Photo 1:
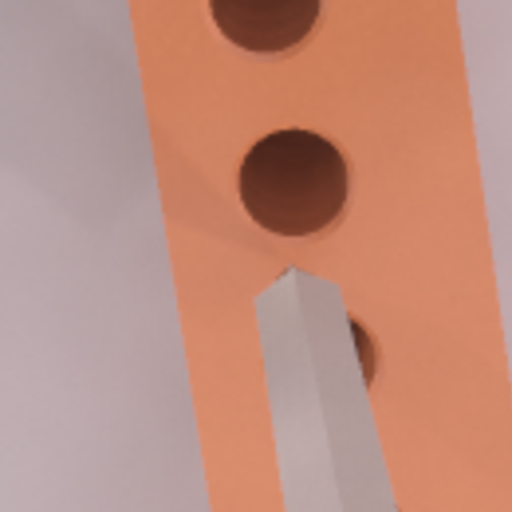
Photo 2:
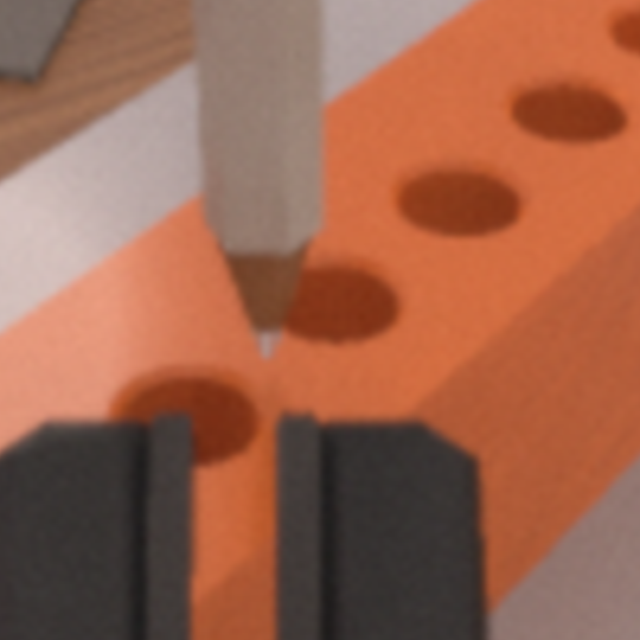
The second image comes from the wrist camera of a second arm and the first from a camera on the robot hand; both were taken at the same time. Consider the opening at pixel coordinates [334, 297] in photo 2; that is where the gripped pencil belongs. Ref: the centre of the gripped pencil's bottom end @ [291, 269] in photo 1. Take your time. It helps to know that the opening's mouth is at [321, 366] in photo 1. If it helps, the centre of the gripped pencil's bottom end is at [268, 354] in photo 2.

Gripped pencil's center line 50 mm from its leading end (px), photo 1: [337, 502]
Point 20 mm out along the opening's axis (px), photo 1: [329, 450]
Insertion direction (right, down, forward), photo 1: [-0.02, -0.12, 0.99]
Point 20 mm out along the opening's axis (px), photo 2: [338, 88]
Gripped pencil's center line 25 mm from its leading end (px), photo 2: [259, 71]
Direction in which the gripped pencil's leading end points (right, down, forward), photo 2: [0.00, 0.84, 0.55]
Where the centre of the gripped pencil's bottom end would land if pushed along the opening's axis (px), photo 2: [268, 369]
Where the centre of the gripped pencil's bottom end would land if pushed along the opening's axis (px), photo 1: [290, 264]

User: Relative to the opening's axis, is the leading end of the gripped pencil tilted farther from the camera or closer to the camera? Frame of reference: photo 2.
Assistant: Closer

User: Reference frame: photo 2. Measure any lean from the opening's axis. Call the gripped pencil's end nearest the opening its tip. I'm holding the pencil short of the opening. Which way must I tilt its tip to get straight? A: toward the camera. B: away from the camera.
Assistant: B

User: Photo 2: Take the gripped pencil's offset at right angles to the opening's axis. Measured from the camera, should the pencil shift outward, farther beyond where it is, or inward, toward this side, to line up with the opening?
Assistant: Outward

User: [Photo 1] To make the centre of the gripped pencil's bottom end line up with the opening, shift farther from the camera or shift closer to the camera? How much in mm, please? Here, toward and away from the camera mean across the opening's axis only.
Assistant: Farther, 11 mm

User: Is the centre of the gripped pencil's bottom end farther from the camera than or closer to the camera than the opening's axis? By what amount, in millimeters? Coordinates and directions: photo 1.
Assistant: Closer, 11 mm
